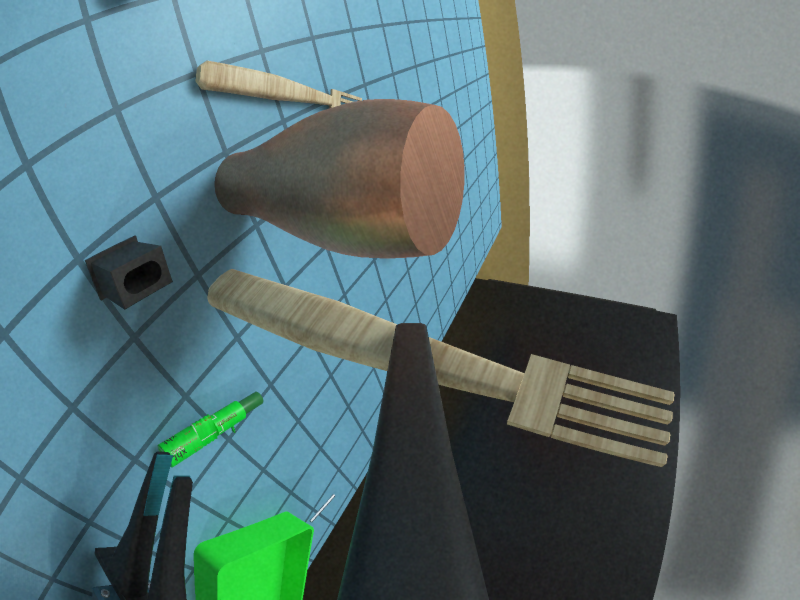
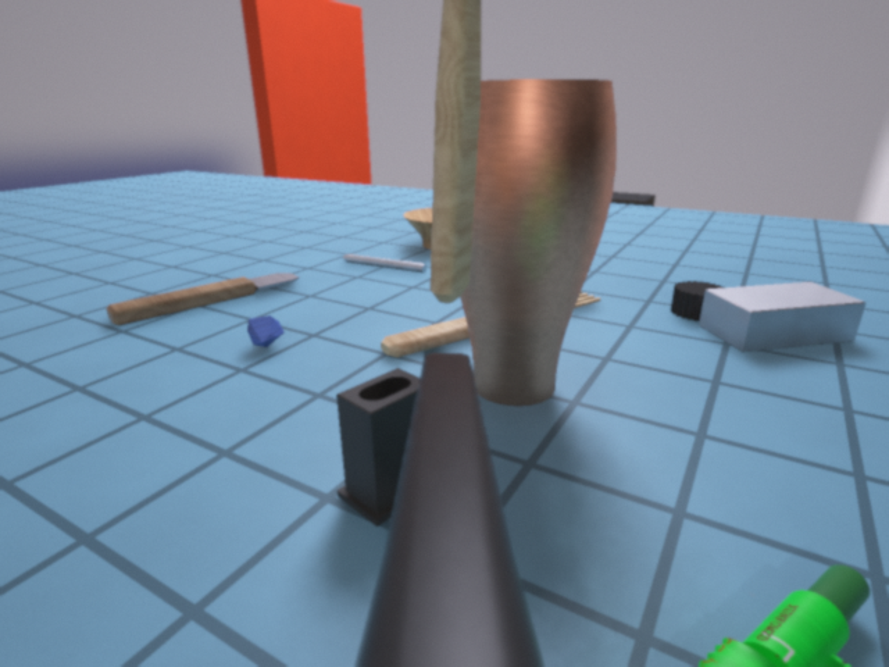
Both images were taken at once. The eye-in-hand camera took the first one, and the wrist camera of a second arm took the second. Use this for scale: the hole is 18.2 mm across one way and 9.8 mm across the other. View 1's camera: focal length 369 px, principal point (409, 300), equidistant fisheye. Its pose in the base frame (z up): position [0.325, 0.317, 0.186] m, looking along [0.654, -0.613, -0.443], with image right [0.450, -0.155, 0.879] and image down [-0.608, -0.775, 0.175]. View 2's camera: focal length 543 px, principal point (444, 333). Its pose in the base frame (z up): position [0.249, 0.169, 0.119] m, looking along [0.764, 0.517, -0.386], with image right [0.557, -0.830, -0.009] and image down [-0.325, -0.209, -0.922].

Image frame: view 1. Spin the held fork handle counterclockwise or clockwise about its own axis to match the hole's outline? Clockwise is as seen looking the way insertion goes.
clockwise

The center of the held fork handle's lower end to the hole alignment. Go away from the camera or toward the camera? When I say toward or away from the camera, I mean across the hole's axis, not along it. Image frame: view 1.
toward

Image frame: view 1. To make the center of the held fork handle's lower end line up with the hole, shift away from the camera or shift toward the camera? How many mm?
toward, 21 mm

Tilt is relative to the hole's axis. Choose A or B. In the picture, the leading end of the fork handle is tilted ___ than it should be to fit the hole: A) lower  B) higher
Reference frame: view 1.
B

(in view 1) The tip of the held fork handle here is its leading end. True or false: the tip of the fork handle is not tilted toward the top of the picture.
False

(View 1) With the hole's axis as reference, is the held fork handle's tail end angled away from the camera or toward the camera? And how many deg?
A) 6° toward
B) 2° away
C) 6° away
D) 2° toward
B

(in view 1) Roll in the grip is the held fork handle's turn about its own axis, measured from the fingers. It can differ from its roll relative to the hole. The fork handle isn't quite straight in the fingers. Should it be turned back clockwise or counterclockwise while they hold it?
It should be turned back clockwise, 21 degrees.

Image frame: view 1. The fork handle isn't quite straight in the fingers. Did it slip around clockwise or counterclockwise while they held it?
It slipped around counterclockwise, 21 degrees.
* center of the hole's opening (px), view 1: (142, 277)
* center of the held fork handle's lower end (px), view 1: (218, 285)
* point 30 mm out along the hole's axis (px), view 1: (173, 288)
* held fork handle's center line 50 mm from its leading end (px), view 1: (313, 320)
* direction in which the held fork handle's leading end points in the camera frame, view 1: [-0.88, -0.23, 0.41]
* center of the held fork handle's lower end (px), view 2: (449, 297)
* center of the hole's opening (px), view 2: (385, 388)
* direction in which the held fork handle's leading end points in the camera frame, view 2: [-0.04, 0.90, 0.43]
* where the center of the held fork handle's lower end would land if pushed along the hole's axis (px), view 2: (450, 376)
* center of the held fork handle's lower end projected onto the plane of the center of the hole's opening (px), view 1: (186, 276)
